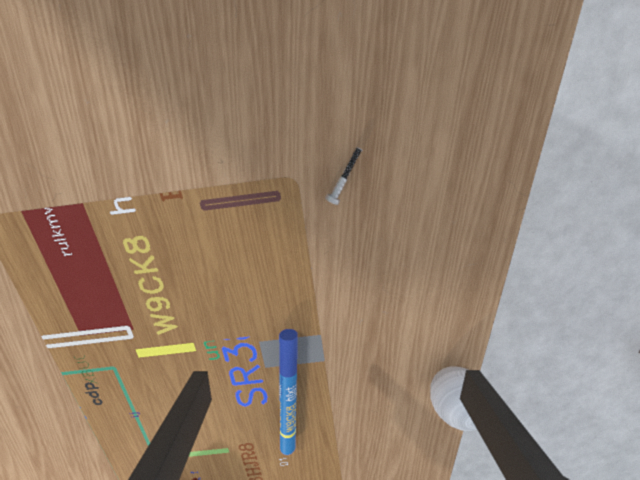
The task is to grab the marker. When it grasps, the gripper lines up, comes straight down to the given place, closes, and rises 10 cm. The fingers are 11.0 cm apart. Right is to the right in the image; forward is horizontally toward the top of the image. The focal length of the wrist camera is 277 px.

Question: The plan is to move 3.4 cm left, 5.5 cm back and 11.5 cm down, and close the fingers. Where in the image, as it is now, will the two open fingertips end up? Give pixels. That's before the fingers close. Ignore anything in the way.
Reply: (226, 328) and (350, 328)

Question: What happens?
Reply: It's held firmly, and lifts cleanly.

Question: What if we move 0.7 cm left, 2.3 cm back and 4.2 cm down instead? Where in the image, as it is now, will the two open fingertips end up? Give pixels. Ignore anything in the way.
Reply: (228, 358) and (410, 357)

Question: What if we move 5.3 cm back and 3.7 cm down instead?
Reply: (242, 403) and (418, 402)

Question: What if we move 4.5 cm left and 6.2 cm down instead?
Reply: (173, 307) and (345, 308)

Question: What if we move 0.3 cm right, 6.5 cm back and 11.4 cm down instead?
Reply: (268, 337) and (390, 337)

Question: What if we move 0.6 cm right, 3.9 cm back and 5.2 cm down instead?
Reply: (254, 366) and (421, 365)

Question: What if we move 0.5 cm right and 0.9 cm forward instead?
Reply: (220, 369) and (478, 368)

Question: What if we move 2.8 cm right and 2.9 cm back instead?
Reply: (277, 433) and (510, 431)

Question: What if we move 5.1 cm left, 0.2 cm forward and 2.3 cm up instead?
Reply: (38, 438) and (354, 435)
